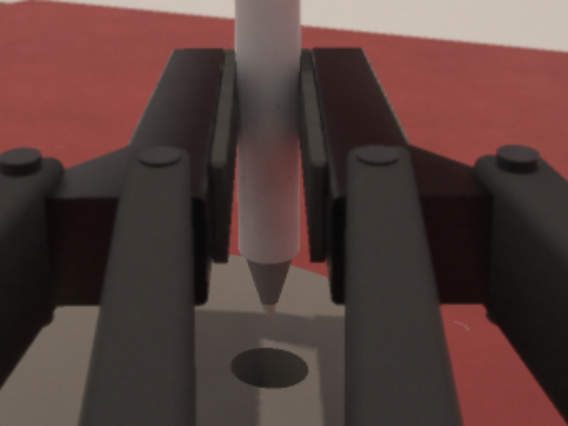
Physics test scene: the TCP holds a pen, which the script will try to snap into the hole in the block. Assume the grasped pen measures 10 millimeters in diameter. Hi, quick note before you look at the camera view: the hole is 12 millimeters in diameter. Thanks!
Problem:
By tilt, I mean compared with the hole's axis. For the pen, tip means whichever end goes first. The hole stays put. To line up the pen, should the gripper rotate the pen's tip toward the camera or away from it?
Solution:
Rotate the tip 7° toward the camera.
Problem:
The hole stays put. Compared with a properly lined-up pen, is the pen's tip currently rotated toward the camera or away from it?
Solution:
The tip is rotated 7° away from the camera.
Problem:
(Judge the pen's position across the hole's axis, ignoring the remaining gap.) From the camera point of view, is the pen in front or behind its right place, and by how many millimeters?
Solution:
Behind, 14 mm
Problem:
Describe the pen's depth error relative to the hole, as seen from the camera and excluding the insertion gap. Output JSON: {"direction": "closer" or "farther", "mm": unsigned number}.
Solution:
{"direction": "farther", "mm": 14}
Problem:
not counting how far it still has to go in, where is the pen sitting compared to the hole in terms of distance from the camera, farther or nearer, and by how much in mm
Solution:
farther, 14 mm
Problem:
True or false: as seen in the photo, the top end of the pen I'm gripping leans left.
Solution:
True
